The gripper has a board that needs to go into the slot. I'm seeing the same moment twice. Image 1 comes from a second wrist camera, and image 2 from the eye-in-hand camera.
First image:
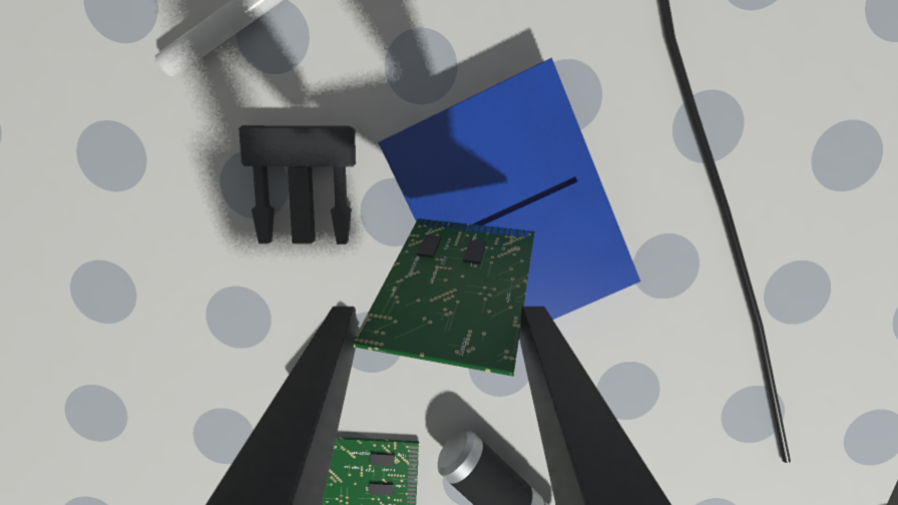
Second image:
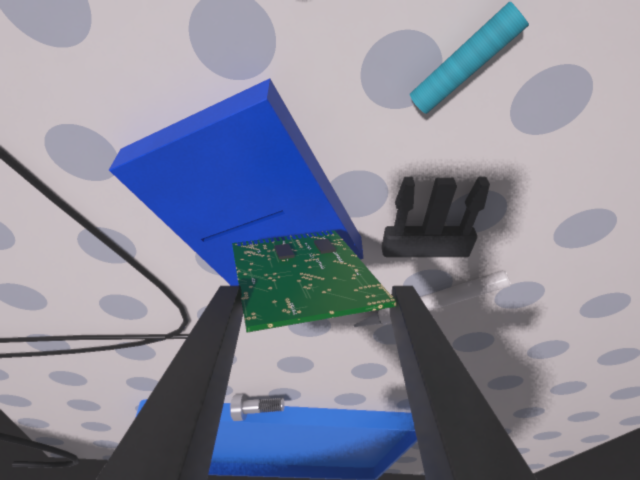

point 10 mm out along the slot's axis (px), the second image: (238, 245)
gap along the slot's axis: 12.3 mm
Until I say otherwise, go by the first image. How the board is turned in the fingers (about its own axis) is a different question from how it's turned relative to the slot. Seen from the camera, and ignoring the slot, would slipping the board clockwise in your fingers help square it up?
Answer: Yes
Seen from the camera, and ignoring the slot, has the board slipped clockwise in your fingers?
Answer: No
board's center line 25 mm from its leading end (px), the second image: (298, 265)
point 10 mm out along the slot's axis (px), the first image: (530, 205)
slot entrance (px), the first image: (524, 202)
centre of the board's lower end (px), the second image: (284, 238)
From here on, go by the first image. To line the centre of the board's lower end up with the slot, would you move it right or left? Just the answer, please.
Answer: right
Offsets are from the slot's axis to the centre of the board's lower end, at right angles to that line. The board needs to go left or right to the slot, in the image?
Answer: Right
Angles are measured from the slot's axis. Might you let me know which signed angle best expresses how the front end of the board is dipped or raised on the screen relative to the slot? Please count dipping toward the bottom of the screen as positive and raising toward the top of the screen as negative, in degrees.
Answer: -26°
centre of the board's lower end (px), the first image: (474, 226)
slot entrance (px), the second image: (241, 226)
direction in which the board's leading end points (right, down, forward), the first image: [0.25, -0.59, 0.77]
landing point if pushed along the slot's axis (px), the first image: (472, 221)
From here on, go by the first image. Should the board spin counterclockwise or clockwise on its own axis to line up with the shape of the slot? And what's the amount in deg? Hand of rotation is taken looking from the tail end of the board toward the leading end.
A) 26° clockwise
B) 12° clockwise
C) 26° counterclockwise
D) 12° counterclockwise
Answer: C
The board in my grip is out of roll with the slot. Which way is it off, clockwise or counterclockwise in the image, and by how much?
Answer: Clockwise, by 26°.
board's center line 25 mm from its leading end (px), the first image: (458, 275)
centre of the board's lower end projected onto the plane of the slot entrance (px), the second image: (286, 215)
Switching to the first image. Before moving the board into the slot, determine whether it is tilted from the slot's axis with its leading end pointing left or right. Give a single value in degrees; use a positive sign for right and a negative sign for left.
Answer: 14
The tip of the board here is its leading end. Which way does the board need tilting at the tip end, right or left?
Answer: Left
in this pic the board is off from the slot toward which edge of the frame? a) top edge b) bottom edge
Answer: b
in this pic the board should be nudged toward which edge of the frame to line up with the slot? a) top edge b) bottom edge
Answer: a
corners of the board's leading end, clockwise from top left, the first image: (418, 217), (534, 230), (534, 235), (418, 221)
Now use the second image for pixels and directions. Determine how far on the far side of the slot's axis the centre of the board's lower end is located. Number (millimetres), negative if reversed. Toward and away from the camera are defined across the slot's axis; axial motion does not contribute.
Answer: -9.7
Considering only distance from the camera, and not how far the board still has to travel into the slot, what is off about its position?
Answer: It is too close to the camera
